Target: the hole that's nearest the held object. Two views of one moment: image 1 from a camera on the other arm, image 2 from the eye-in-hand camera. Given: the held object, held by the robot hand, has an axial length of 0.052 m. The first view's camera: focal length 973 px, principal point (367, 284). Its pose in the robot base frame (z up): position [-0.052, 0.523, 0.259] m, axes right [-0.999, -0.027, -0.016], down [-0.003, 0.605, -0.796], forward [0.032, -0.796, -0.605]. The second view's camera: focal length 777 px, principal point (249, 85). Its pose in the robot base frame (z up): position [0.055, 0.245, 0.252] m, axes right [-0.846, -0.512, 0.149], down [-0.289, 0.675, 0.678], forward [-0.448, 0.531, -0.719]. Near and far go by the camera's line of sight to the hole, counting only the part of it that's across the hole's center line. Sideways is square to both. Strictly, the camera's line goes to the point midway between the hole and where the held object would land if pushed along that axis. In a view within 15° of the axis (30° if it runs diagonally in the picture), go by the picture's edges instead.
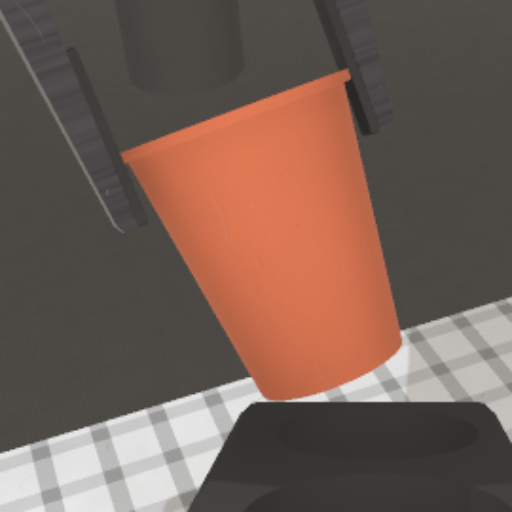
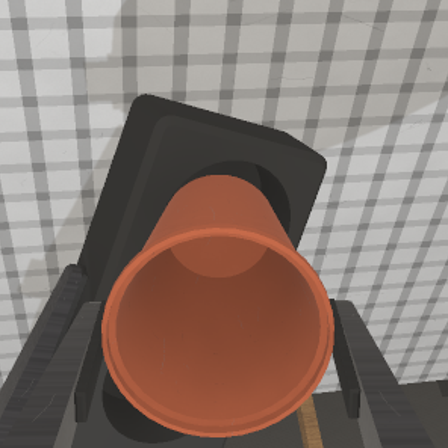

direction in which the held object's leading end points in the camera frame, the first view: [0.34, 0.92, 0.20]
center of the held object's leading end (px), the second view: (218, 227)
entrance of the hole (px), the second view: (226, 227)
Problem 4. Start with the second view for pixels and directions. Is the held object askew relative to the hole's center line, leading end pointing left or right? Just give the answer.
right
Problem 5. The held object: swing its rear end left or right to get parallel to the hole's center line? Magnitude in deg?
16° right
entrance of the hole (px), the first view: (376, 430)
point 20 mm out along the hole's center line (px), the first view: (376, 328)
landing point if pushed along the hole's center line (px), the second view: (203, 210)
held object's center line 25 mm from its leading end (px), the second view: (218, 272)
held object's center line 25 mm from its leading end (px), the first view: (285, 247)
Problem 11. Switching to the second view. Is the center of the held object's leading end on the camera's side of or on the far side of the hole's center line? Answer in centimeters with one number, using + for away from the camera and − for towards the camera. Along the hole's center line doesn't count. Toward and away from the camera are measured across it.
-0.92
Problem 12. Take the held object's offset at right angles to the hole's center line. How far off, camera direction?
9.2 mm too close to the camera.
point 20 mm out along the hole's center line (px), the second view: (255, 258)
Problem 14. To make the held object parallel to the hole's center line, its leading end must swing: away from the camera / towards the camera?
towards
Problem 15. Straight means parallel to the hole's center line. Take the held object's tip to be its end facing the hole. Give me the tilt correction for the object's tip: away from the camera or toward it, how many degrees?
Toward the camera, 14°
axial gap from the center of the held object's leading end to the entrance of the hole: 1.20 cm
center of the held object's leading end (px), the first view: (331, 365)
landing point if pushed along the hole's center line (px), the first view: (332, 426)
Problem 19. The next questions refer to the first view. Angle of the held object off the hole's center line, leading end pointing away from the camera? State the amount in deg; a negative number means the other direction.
6
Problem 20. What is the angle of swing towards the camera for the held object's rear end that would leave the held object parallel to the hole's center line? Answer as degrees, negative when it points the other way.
-6
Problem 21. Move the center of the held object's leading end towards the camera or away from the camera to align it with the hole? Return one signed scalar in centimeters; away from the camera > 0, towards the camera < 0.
-0.36
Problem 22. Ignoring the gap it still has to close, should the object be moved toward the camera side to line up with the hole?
Yes
